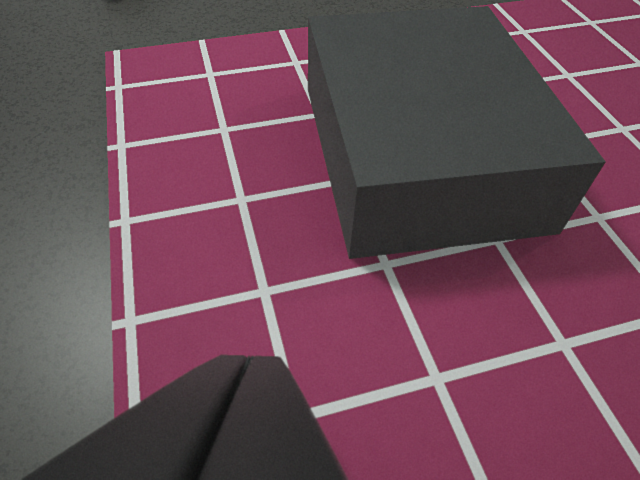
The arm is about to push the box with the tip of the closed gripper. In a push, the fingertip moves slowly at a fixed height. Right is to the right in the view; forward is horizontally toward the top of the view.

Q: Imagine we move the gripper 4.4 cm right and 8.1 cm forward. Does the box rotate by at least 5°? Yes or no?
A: No
